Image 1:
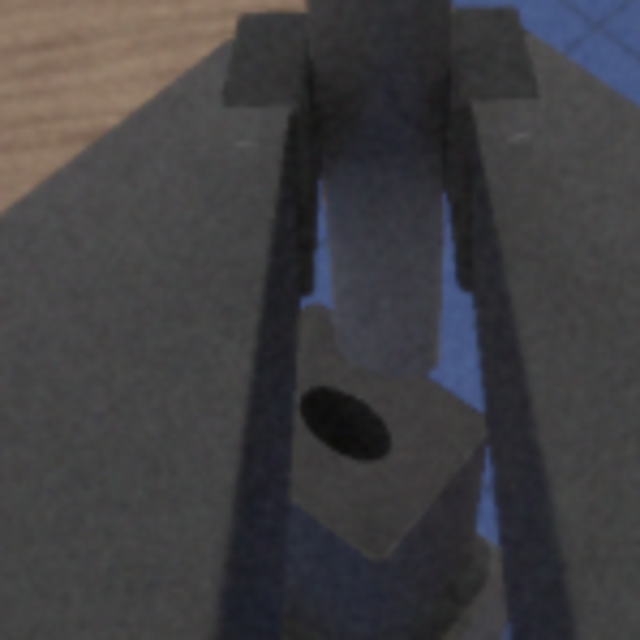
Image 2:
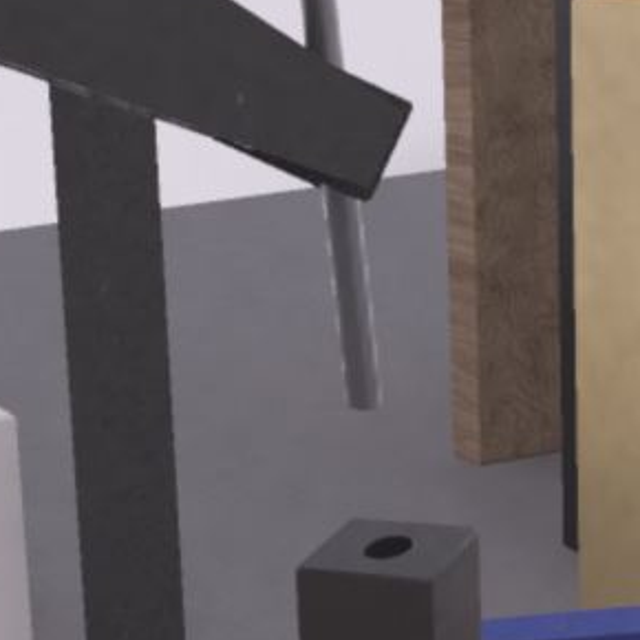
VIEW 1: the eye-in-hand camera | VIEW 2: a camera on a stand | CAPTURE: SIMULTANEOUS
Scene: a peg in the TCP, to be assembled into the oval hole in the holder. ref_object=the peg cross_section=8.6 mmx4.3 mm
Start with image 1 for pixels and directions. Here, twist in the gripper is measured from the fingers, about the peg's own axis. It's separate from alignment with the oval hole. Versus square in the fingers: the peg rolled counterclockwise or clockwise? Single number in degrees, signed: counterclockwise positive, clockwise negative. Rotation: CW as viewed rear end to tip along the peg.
-16
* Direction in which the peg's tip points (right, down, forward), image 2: [0.15, 0.96, 0.22]
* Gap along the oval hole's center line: 2.02 cm
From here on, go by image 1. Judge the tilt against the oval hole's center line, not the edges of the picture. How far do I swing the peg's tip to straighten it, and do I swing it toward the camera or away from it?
4°, toward the camera
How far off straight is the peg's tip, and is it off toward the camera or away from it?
4°, away from the camera
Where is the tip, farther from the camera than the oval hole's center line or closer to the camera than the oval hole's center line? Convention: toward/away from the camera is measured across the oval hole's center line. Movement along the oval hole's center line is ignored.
Closer
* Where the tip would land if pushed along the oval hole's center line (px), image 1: (384,459)
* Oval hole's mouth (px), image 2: (388,546)
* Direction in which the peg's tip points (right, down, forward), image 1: [0.00, 0.55, 0.83]
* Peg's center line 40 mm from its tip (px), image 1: (379,63)
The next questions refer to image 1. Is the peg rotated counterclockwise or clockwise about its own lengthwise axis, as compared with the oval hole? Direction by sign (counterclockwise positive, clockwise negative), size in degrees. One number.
23
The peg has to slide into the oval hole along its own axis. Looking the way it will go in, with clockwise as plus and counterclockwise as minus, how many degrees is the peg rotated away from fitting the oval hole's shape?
-23°
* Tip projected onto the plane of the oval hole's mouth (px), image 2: (370,558)
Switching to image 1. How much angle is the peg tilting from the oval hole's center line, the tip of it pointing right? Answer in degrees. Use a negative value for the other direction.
1
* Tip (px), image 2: (364,401)
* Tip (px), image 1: (387,350)
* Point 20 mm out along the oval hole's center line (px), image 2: (382,393)
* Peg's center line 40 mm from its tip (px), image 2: (327,77)
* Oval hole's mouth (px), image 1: (345,422)
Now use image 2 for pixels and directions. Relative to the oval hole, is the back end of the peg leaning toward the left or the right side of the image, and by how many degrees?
Toward the left side, 4 degrees
